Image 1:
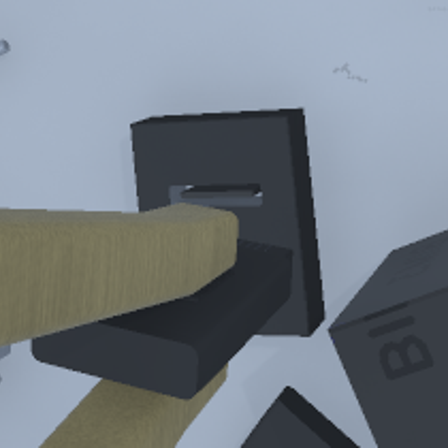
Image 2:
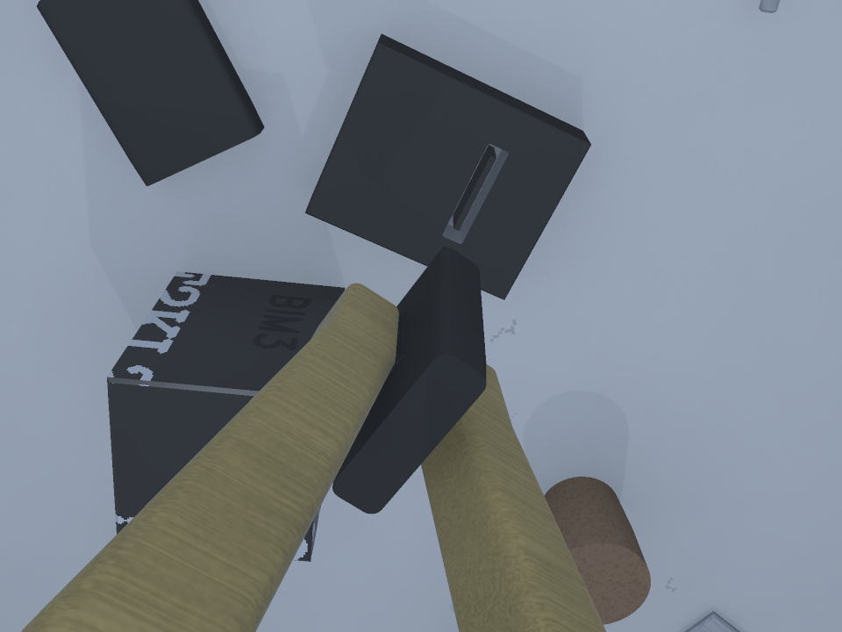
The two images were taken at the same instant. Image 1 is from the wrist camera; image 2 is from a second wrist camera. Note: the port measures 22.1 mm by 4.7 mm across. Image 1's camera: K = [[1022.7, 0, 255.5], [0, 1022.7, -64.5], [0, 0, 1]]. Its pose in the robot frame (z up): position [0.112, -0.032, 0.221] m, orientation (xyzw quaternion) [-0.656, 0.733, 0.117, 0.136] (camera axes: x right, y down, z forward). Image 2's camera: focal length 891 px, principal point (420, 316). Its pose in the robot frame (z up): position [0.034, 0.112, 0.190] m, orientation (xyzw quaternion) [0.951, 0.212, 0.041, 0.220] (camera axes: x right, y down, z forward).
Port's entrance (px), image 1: (214, 195)
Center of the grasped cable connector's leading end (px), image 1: (239, 249)
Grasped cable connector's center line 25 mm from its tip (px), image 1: (184, 294)
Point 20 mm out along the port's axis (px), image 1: (176, 218)
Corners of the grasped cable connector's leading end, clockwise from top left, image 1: (189, 228), (293, 249), (292, 272), (187, 250)
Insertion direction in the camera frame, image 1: [0.35, 0.01, 0.94]
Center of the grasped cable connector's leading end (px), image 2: (419, 295)
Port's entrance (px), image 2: (474, 195)
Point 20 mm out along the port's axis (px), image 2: (478, 228)
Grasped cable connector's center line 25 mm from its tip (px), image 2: (414, 355)
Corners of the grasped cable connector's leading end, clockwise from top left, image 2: (444, 244), (463, 258), (396, 343), (377, 331)
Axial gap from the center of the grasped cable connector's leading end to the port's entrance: 24.8 mm
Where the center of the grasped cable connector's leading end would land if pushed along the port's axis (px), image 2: (421, 247)
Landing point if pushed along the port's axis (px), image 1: (281, 217)
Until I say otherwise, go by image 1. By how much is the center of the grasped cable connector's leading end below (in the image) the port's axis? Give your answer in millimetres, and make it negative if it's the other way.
3.5
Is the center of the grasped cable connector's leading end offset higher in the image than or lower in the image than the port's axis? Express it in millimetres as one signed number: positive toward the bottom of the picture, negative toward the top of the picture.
3.5
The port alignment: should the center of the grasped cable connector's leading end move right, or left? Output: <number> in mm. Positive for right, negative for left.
-15.8
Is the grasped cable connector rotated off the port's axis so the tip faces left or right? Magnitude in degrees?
1° right
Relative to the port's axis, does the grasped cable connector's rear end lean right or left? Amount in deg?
1° left
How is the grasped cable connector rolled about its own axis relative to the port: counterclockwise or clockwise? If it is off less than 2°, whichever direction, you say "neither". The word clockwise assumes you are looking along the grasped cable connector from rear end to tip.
Clockwise
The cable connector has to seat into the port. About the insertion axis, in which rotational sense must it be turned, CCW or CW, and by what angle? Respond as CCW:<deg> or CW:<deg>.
CCW:11
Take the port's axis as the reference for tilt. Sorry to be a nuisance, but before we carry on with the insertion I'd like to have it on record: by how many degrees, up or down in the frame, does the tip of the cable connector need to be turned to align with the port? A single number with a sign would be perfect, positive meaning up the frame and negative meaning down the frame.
-2°
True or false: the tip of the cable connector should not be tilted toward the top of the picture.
True
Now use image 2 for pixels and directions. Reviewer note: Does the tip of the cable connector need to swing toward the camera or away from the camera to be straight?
The tip needs to swing 2° toward the camera.
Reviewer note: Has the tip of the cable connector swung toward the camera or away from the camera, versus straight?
The tip has swung 2° away from the camera.
